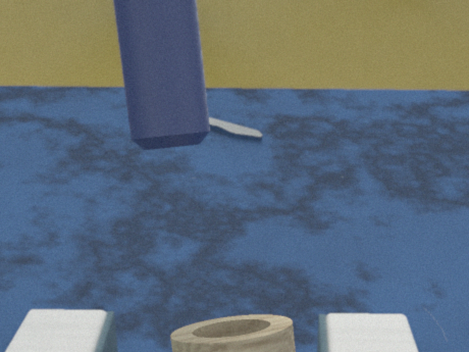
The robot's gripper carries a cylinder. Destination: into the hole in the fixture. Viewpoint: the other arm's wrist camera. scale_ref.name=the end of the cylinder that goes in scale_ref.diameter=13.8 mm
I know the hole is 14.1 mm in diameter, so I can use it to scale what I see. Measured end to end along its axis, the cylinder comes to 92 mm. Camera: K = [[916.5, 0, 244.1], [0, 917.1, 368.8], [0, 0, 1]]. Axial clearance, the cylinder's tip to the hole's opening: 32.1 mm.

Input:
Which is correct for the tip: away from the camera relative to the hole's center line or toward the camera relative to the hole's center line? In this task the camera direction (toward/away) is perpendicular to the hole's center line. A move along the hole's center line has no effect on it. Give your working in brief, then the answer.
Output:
Tip at [172, 147], hole at [231, 328]
Gap along the axis ≈ 32.1 mm
Pushed straight in, it lands at [195, 327]
Its miss has a component of 4.9 px away from the camera
Scale that way ≈ 1.11 px/mm
Offset = 4.9 / 1.11 = 4.4 mm
Final answer: away
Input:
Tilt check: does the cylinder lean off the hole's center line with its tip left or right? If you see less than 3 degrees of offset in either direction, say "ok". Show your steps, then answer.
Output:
Tip at [172, 147]
20 mm back along its center line: [157, 25]
If it were straight, that would be at [156, 25]
The difference has a component of 1.7 px right
At about 5.96 px/mm, that's 1.7 / 5.96 = 0.3 mm
Its rear end leans asin(0.3 / 20) = 1° that way, so its tip points left
Final answer: ok
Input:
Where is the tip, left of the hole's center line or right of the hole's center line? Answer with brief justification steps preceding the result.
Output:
Tip at [172, 147], hole at [231, 328]
Gap along the axis ≈ 32.1 mm
Pushed straight in, it lands at [195, 327]
Its miss has a component of 35.3 px left
Scale that way ≈ 5.56 px/mm
Offset = 35.3 / 5.56 = 6.3 mm
Final answer: left
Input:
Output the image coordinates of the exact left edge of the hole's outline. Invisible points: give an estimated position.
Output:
[192, 333]
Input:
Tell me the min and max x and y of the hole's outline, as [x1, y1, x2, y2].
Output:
[192, 319, 270, 337]
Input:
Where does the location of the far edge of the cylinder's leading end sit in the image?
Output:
[172, 146]
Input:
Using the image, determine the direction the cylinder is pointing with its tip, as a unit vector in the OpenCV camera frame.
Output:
[0.10, 0.96, 0.25]
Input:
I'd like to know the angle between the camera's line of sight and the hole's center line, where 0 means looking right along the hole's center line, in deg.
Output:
78
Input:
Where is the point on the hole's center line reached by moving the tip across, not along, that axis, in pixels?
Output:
[208, 142]
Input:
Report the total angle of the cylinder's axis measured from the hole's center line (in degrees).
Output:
1
